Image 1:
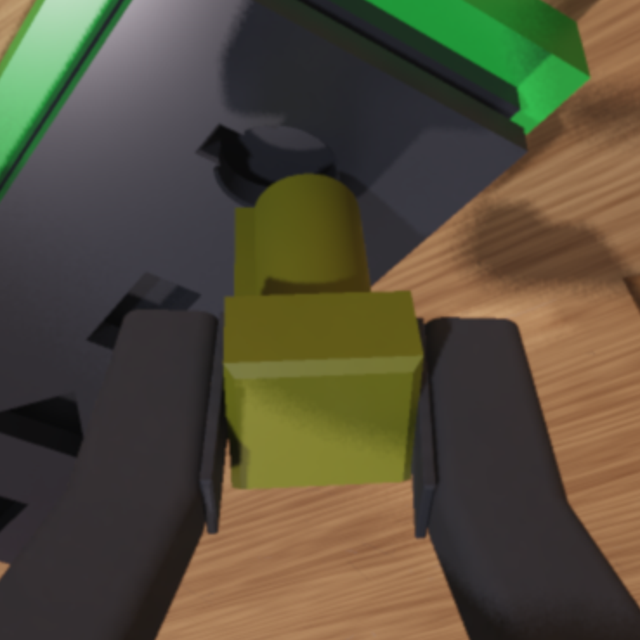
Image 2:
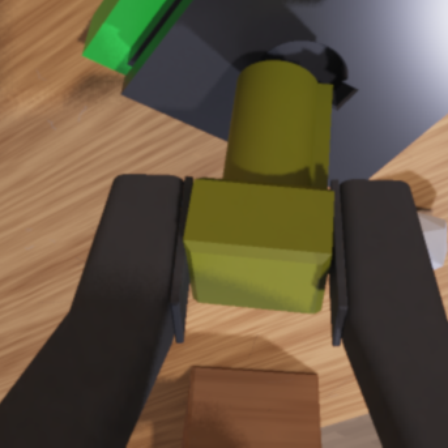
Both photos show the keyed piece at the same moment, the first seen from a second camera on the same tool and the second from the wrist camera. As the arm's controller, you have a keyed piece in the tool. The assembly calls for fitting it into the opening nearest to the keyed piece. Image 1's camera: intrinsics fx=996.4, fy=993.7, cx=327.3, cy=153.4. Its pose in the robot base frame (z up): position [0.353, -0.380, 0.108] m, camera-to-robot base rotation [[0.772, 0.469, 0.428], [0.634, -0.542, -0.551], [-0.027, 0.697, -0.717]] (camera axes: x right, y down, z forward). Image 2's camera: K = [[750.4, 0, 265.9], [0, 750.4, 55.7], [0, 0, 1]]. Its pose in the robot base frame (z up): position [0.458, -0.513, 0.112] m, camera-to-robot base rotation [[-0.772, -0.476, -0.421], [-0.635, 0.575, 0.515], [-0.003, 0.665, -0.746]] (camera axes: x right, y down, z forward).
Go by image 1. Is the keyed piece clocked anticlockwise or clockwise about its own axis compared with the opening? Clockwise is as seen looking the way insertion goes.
anticlockwise

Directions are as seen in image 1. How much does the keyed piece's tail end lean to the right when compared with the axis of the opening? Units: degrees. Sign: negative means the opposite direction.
5

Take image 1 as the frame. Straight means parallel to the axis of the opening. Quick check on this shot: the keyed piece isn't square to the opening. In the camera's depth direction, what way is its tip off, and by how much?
Away from the camera, 9°

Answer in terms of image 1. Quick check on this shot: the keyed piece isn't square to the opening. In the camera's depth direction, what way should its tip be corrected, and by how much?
Toward the camera, 9°

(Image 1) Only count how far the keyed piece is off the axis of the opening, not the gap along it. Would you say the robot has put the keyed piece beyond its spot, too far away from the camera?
Yes

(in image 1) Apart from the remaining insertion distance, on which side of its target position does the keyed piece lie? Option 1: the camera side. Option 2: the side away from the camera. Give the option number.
2
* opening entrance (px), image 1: (276,172)
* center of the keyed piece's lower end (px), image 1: (306,214)
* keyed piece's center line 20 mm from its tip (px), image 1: (315,336)
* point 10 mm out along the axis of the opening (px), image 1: (271,233)
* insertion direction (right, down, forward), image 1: [0.03, -0.70, 0.72]
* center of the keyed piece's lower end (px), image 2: (277,84)
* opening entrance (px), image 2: (300,76)
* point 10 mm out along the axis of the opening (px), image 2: (302,121)
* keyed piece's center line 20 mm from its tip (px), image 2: (265,198)
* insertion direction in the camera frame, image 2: [0.00, -0.67, 0.75]
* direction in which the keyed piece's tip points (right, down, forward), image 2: [0.10, -0.77, 0.64]
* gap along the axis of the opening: 4.6 mm
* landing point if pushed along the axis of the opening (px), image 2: (277,65)
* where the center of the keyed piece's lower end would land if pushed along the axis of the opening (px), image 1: (308,187)
